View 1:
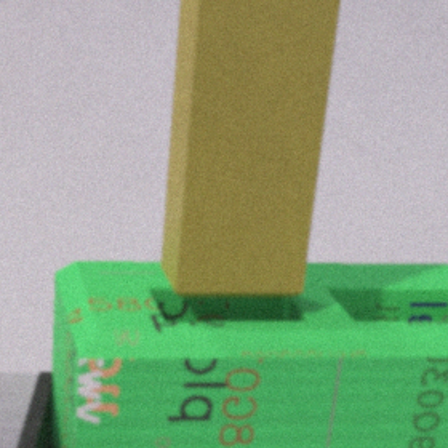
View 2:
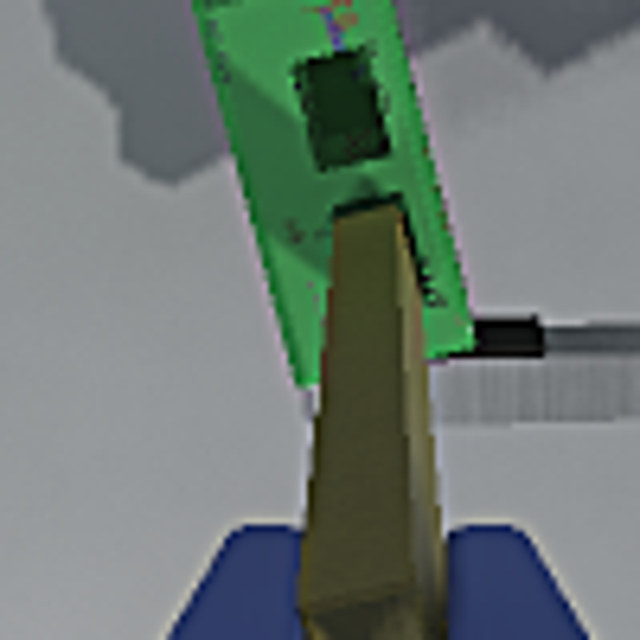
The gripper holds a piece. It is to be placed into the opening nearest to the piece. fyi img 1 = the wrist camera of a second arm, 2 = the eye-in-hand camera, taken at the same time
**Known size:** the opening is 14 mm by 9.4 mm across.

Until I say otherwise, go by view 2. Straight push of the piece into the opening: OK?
Yes. It's lined up and straight, so push it straight in.

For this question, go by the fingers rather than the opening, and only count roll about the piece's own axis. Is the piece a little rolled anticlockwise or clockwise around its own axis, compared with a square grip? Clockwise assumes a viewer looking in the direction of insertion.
Anticlockwise
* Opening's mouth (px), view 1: x=227, y=303
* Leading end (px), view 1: x=229, y=284
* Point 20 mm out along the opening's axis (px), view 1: x=248, y=95
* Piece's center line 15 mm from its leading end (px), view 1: x=245, y=129
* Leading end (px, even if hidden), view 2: x=378, y=257
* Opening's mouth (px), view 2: x=378, y=252
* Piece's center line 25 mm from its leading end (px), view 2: x=378, y=330
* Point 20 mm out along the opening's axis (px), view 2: x=378, y=307
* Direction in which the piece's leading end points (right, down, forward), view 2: [0.00, -0.17, 0.99]
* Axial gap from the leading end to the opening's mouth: 2.0 mm
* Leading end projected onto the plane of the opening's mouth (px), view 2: x=378, y=252
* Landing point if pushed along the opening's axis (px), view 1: x=227, y=303
